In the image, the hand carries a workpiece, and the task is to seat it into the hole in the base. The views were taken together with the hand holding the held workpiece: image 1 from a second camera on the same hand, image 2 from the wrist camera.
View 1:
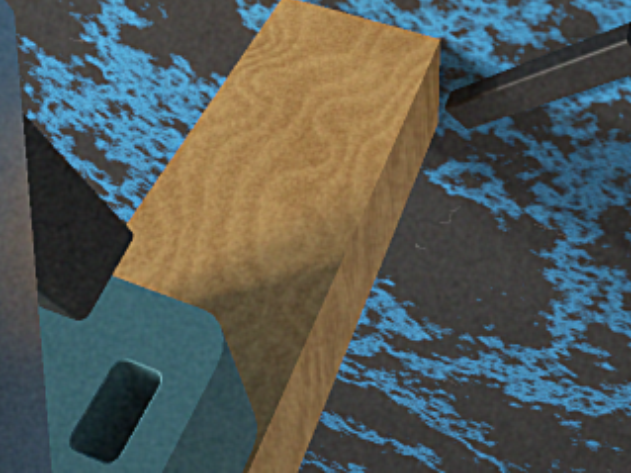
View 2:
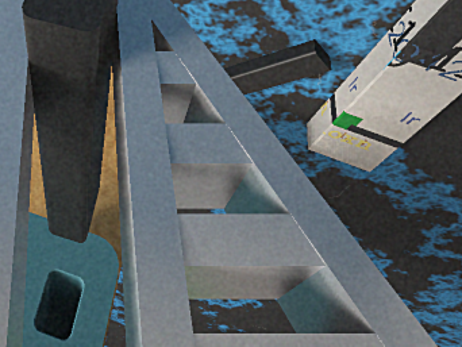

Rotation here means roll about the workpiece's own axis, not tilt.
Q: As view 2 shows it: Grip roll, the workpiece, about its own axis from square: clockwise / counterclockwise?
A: Clockwise

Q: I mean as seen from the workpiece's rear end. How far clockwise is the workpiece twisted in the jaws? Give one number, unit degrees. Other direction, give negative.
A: +17

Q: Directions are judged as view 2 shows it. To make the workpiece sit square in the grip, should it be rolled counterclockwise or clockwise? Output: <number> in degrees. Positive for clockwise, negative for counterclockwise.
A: -17

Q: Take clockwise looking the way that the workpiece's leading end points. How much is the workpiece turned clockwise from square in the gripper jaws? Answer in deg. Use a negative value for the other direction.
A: +17
